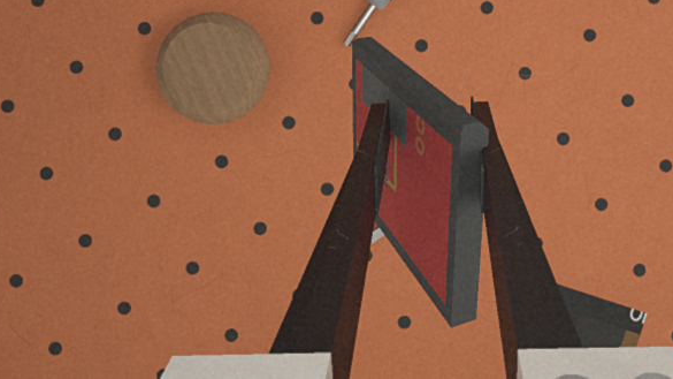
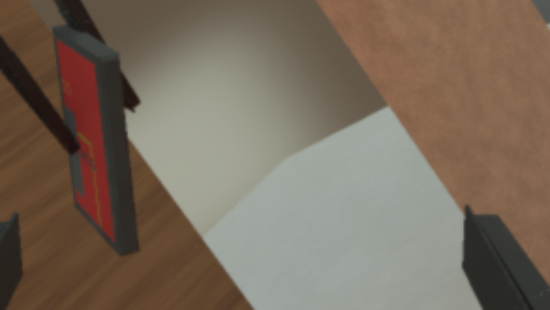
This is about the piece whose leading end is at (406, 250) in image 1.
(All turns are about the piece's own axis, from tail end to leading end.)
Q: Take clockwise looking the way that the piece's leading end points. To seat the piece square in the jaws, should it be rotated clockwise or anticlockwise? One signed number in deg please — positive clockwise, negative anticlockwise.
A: +26.4
